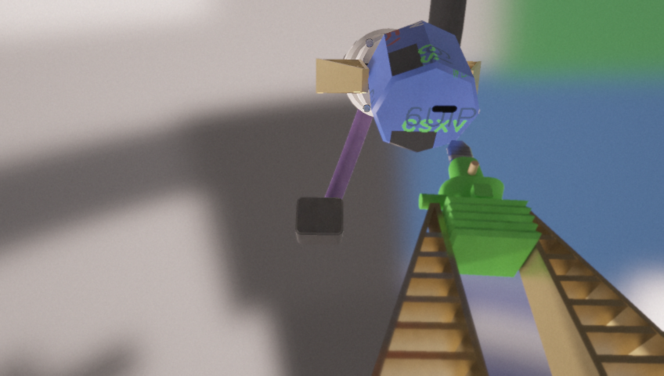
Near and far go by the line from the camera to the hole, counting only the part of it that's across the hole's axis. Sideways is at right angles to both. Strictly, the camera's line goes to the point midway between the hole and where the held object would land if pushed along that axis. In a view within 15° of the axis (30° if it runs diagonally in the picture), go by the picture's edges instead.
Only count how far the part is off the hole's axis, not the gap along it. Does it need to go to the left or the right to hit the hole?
left
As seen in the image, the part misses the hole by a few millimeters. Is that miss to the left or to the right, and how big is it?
To the right, 0.7 mm
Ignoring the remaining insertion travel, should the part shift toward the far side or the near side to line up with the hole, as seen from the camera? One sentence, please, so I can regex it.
It should shift toward the near side.
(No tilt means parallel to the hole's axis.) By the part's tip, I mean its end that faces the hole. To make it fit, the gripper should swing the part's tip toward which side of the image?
Left
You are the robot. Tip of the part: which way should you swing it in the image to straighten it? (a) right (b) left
b
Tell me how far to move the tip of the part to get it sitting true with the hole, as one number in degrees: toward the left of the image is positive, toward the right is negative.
2°
